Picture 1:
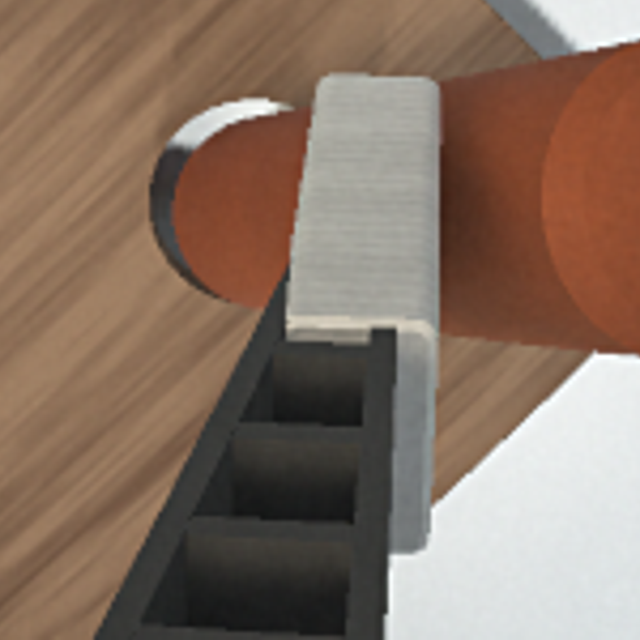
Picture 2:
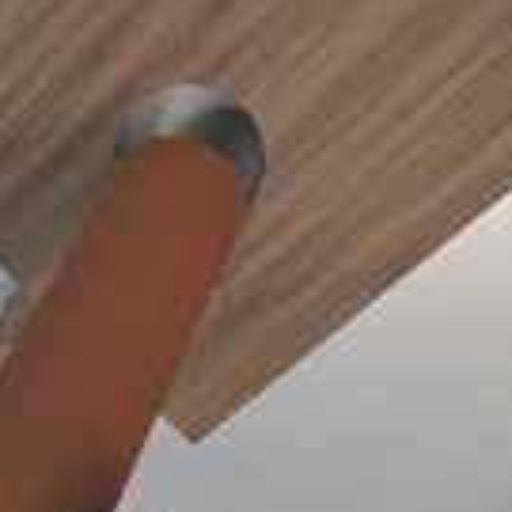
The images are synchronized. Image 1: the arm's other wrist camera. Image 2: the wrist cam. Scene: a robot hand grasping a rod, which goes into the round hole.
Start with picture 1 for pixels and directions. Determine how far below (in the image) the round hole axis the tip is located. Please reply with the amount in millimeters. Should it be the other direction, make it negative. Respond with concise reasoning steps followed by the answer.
Tip at (264, 212), round hole at (255, 204)
Gap along the axis ≈ 10.0 mm
Pushed straight in, it lands at (262, 193)
Its miss has a component of 11.1 px toward the top of the picture
Scale that way ≈ 8.14 px/mm
Offset = 11.1 / 8.14 = 1.4 mm
So: -1.4
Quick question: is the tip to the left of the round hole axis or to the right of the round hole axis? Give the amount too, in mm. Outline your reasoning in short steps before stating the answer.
Tip at (264, 212), round hole at (255, 204)
Gap along the axis ≈ 10.0 mm
Pushed straight in, it lands at (262, 193)
Its miss has a component of 7.0 px right
Scale that way ≈ 8.47 px/mm
Offset = 7.0 / 8.47 = 0.8 mm
So: Right, 0.8 mm
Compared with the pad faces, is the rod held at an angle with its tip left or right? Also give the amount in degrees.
Left, 20°
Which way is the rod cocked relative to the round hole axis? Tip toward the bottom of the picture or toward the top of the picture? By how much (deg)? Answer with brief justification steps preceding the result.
Tip at (264, 212)
50 mm back along its center line: (419, 208)
If it were straight, that would be at (275, 342)
The difference has a component of 121.9 px toward the top of the picture
At about 10.65 px/mm, that's 121.9 / 10.65 = 11.4 mm
Its rear end leans asin(11.4 / 50) = 13° that way, so its tip points toward the bottom of the picture
So: Down, 13°
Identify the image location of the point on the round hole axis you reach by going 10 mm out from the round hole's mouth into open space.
(256, 224)
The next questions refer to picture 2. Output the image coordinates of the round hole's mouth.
(188, 161)
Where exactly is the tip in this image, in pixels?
(182, 190)
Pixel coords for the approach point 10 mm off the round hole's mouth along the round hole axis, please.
(187, 182)
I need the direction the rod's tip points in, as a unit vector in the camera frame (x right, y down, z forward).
[0.34, -0.67, 0.66]
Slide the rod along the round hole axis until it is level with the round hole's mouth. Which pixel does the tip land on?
(182, 169)
